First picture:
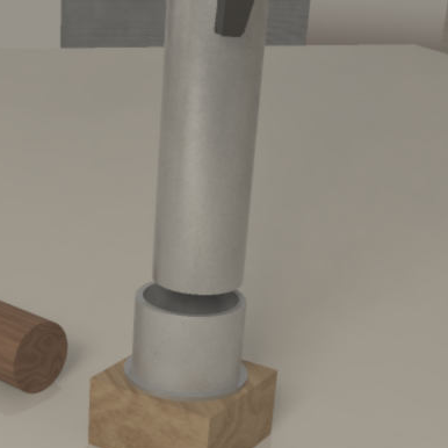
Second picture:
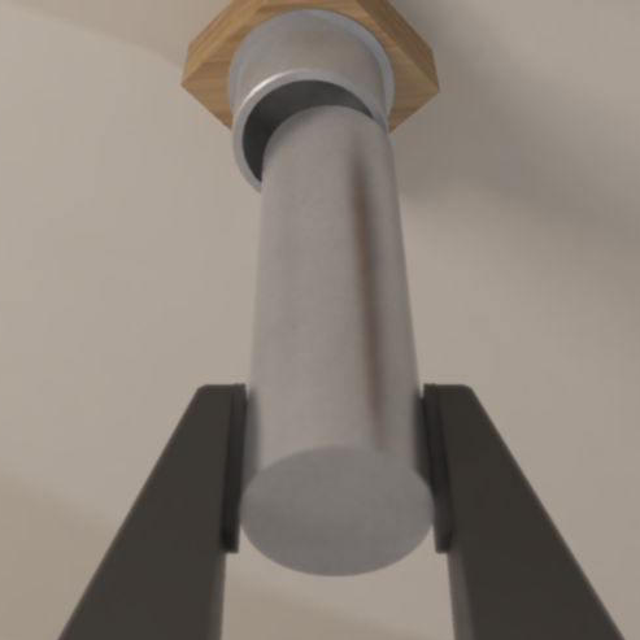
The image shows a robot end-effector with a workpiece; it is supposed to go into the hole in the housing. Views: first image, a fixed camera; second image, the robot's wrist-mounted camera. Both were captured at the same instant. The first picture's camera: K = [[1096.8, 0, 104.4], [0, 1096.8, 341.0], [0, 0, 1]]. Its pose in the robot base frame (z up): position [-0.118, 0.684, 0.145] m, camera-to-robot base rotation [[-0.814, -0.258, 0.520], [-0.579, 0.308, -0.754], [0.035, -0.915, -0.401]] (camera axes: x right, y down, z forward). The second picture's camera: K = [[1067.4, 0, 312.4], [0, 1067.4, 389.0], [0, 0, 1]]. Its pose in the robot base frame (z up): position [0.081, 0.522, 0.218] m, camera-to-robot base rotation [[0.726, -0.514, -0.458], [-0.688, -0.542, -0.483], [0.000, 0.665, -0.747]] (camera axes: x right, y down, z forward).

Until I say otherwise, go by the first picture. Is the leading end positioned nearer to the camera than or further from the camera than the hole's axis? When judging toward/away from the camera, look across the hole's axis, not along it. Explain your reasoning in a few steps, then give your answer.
The first picture: leading end at (197, 278), hole at (190, 296)
The second picture: leading end at (329, 166), hole at (310, 143)
Let g be the gap along the axis, d the offset away from the first picture's camera, and s the offset to the right in the first picture
s ≈ 1.4 mm
In the first picture it looks 4.9 mm out along the axis: 0.93 g + 0.36 d = 4.9
In the second picture it looks 3.4 mm across the axis (right is positive): 0.96 d - 0.28 s = 3.4
Solving: g = 3.7 mm, d = 4.0 mm
Final answer: Further
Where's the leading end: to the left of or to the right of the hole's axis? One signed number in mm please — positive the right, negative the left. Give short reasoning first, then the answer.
Leading end at (197, 278), hole at (190, 296)
Gap along the axis ≈ 3.7 mm
Pushed straight in, it lands at (196, 291)
Its miss has a component of 5.3 px to the right
Scale that way ≈ 3.84 px/mm
Offset = 5.3 / 3.84 = 1.4 mm
Final answer: +1.4
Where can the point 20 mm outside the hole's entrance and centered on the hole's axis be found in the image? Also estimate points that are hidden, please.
(196, 222)
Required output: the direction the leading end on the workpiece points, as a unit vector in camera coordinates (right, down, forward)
[-0.03, 0.92, 0.40]
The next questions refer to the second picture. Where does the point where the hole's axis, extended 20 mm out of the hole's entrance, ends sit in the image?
(310, 202)
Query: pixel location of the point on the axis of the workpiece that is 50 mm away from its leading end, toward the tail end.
(332, 338)
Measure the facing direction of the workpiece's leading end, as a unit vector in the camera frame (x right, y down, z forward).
[0.00, -0.67, 0.75]
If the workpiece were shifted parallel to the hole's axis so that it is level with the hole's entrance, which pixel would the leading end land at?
(328, 155)
